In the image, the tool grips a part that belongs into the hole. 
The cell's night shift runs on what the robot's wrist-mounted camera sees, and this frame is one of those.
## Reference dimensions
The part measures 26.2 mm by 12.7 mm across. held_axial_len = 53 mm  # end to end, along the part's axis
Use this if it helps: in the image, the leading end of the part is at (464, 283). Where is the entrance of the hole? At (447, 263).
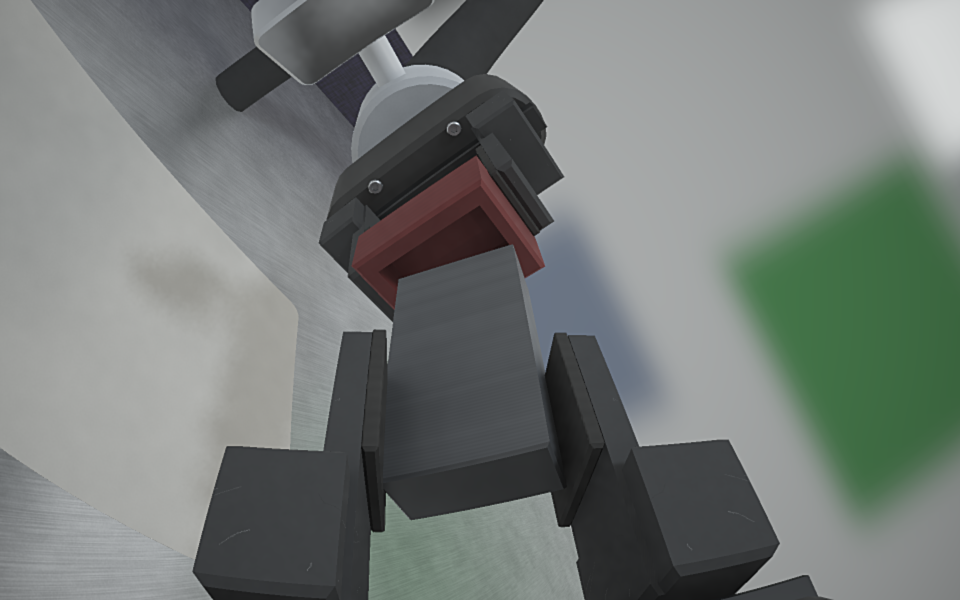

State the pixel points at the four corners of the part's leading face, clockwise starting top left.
(402, 279), (511, 245), (525, 287), (421, 317)
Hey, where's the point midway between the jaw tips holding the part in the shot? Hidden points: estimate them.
(466, 377)
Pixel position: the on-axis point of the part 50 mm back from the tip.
(472, 472)
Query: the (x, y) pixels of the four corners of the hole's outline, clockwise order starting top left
(378, 272), (479, 205), (517, 255), (419, 315)
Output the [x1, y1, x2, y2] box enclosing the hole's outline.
[378, 205, 517, 315]
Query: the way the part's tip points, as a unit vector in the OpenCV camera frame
[-0.04, -0.60, 0.80]
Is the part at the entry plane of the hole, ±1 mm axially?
No
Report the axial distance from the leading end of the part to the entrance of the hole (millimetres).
12.4 mm
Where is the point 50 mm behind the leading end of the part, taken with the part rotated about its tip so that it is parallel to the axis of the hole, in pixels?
(483, 467)
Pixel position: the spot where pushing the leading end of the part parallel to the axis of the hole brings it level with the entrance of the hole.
(461, 255)
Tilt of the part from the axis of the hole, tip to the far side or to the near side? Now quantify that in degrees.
Near side, 1.3°
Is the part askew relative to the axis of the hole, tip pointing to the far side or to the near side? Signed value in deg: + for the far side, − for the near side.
-1.3
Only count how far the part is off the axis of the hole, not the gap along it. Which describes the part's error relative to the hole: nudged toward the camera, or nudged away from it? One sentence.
It's nudged toward the camera.
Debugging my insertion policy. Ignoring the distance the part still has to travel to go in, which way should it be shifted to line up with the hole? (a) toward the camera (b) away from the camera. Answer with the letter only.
b
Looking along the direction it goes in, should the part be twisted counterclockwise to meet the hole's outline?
Yes.
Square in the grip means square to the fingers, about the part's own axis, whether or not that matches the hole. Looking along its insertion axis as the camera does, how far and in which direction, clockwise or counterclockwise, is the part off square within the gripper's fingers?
It's 23.6° counterclockwise off square in the fingers.
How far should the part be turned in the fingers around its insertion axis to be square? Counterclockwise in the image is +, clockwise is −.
-23.6°
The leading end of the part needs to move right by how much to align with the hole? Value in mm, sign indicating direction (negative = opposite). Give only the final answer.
-3.5
